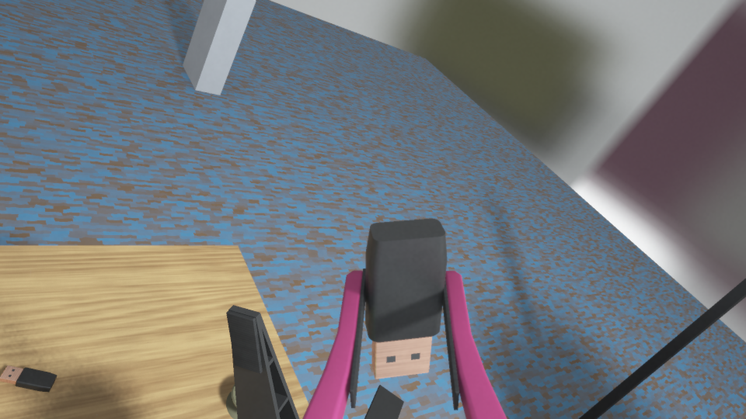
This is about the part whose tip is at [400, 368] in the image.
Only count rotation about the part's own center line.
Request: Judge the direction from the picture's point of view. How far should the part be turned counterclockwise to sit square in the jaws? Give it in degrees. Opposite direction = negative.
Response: -12
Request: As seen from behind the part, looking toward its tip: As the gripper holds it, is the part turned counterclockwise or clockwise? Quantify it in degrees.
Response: counterclockwise, 12 deg
